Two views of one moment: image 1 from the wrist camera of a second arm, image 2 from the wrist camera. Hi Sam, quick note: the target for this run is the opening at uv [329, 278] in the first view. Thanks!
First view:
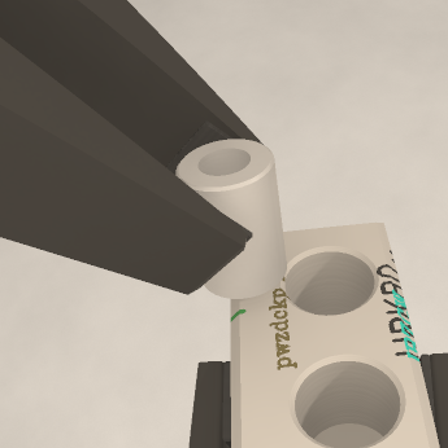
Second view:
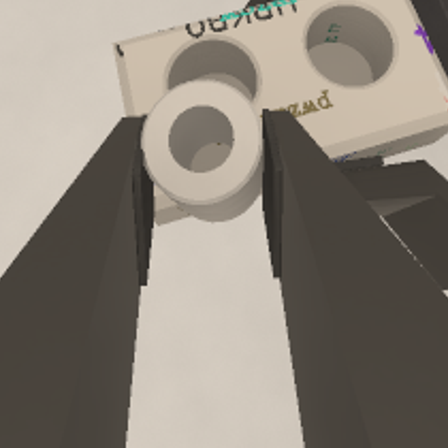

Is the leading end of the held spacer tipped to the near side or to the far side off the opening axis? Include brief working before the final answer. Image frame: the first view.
If it were straight, the held spacer would be seen about 47° from end-on
It's seen about 50° from end-on
Its tail end leans 50 - 47 = 3° to the far side, so its leading end points to the near side
So: Near side
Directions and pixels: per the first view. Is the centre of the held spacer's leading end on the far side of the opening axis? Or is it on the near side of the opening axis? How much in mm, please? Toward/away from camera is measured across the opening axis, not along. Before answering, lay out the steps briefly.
The first view: leading end at (243, 268), opening at (329, 278)
The second view: leading end at (216, 169), opening at (212, 80)
Let g be the gap along the axis, d the offset away from the first view's camera, and s the offset to the right in the first view
s ≈ -15.7 mm
In the first view it looks 2.9 mm out along the axis: 0.71 g + 0.7 d + 0.07 s = 2.9
In the second view it looks -1.3 mm across the axis (right is positive): -0.99 d - 0.16 s = -1.3
Solving: g = 1.8 mm, d = 3.9 mm
So: Far side, 3.9 mm
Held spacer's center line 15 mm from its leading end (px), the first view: (231, 204)
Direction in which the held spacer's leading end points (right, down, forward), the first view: [0.08, 0.67, 0.74]
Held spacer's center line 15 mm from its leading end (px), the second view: (207, 151)
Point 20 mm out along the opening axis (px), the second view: (207, 39)
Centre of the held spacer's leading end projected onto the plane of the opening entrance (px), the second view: (216, 171)
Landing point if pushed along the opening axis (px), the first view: (245, 275)
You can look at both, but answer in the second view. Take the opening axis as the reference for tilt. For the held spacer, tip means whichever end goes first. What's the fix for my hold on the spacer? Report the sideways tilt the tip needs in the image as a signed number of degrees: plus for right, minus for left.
-3°
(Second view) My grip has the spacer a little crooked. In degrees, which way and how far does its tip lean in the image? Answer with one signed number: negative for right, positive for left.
-3°
